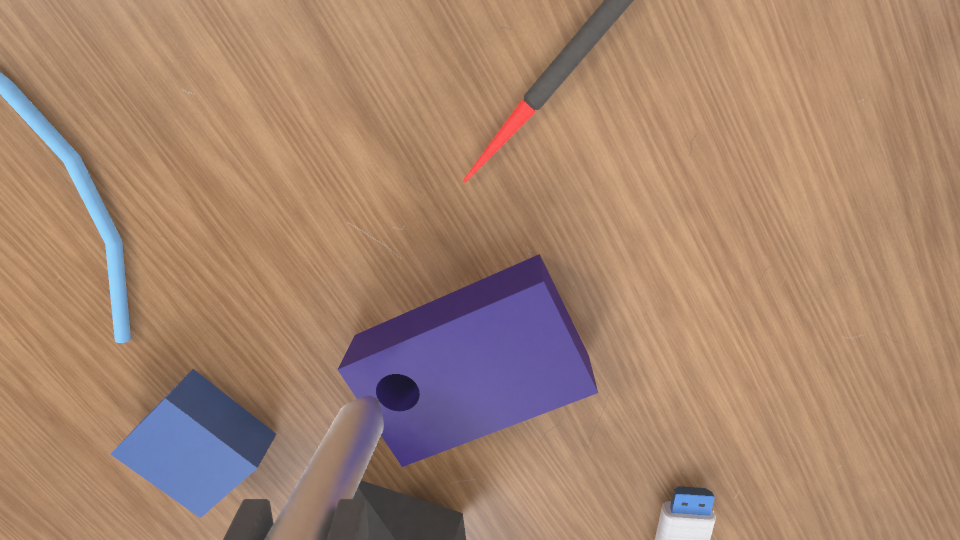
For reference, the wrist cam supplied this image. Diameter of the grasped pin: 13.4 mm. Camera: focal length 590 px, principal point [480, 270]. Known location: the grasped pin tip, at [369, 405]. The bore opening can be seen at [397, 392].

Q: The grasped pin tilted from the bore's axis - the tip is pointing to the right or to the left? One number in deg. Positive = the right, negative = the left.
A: +5

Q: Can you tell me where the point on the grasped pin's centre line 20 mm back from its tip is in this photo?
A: [346, 450]

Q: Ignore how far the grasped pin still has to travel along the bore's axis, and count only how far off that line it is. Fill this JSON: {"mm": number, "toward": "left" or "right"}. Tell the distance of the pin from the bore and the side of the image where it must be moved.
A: {"mm": 7.0, "toward": "right"}

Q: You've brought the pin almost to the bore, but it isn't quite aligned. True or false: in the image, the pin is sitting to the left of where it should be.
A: True

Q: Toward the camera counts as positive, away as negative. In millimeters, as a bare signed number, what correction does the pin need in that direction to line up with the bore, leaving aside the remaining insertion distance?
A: -0.7

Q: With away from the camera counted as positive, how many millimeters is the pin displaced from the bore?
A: -0.7 mm

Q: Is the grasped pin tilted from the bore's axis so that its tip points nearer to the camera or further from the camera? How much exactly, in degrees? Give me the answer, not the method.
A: 2 degrees nearer

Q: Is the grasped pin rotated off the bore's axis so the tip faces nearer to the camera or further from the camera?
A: nearer

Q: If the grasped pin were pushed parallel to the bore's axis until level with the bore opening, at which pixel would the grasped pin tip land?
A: [376, 384]

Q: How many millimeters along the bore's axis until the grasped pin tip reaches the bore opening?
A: 10.9 mm

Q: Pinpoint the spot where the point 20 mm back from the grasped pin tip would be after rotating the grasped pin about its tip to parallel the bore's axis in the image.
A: [352, 450]

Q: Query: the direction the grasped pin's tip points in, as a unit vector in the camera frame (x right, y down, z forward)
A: [0.13, -0.38, 0.92]
